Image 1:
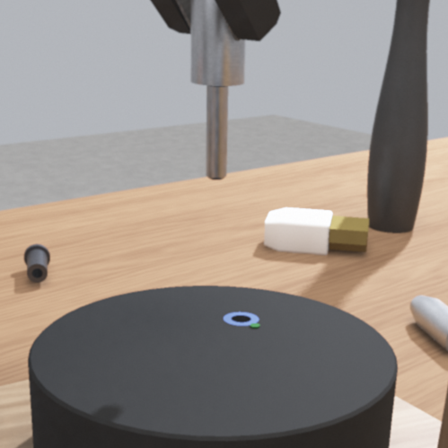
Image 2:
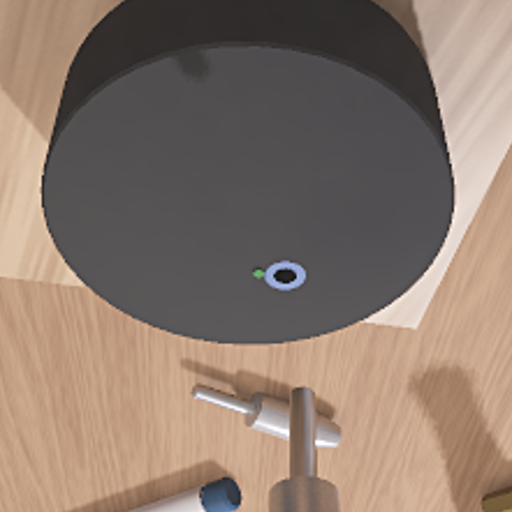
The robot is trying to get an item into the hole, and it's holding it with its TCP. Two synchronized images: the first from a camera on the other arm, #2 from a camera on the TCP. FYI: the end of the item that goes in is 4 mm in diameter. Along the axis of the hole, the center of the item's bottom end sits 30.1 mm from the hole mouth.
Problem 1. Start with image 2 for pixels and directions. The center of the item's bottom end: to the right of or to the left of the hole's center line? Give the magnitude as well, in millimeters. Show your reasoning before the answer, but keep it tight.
Leading end at (302, 391), hole at (285, 275)
Gap along the axis ≈ 30.1 mm
Pushed straight in, it lands at (297, 252)
Its miss has a component of 12.8 px to the right
Scale that way ≈ 5.58 px/mm
Offset = 12.8 / 5.58 = 2.3 mm
So: Right, 2.3 mm
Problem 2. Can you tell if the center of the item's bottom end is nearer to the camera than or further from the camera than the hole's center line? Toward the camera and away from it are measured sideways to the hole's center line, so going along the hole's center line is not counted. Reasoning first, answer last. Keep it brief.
Image 2: leading end at (302, 391), hole at (285, 275)
Image 1: leading end at (216, 178), hole at (241, 318)
Let g be the gap along the axis, d the offset away from image 2's camera, and s the offset to the right in image 2
s ≈ 2.3 mm
In image 2 it looks 18.1 mm out along the axis: 0.74 g + 0.68 d - 0.01 s = 18.1
In image 1 it looks -5.7 mm across the axis (right is positive): 0.66 d - 0.75 s = -5.7
Solving: g = 30.0 mm, d = -6.0 mm
So: Nearer
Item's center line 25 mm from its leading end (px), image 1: (218, 42)
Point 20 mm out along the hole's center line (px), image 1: (244, 225)
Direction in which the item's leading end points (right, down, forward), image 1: [-0.03, 0.92, 0.39]
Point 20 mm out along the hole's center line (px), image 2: (287, 363)
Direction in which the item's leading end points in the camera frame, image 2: [0.02, -0.74, 0.67]
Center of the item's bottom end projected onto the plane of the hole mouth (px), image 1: (213, 323)
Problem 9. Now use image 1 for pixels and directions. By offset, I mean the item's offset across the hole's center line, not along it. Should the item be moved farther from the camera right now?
Yes
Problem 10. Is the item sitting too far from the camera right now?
No
